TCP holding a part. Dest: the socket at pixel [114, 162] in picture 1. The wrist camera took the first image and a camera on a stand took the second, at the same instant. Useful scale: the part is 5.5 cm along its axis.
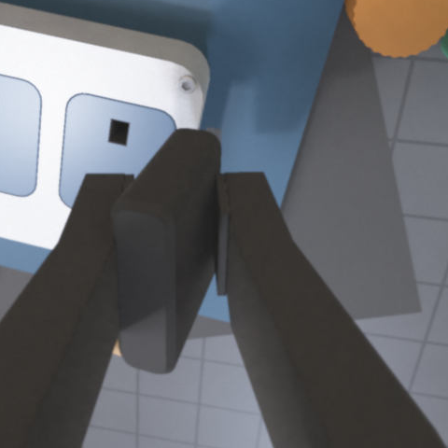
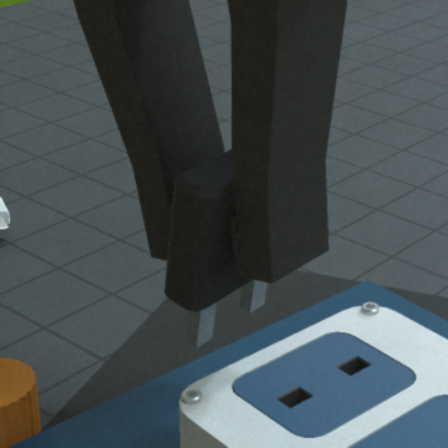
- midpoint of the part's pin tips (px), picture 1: [213, 171]
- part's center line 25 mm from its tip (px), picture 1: [187, 217]
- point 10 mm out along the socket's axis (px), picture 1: [106, 179]
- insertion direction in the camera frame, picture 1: [0.16, -0.42, 0.89]
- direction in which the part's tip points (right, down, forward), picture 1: [0.33, -0.38, 0.86]
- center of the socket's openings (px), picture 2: [325, 381]
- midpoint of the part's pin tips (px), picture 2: [225, 323]
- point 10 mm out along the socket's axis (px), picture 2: [325, 349]
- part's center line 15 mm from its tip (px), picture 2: [231, 280]
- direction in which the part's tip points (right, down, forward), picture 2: [-0.18, 0.85, 0.49]
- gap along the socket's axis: 8.2 mm
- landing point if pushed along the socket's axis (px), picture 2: [226, 348]
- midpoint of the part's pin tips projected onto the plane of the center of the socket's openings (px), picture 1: [216, 158]
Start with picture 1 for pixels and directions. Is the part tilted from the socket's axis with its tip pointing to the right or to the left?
right
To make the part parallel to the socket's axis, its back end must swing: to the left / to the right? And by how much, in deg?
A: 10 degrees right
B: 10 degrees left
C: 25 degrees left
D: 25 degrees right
A
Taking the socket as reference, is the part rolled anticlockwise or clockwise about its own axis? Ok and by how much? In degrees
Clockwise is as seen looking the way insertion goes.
10 degrees anticlockwise
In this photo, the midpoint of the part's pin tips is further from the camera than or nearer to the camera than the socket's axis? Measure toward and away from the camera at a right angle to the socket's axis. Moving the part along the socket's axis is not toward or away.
nearer
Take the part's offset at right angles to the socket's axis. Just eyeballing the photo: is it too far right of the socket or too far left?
It's too far right.
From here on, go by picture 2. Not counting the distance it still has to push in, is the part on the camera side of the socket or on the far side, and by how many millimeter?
On the far side, 17.0 mm.
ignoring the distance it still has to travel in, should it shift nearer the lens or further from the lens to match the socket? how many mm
nearer the lens, 17.0 mm
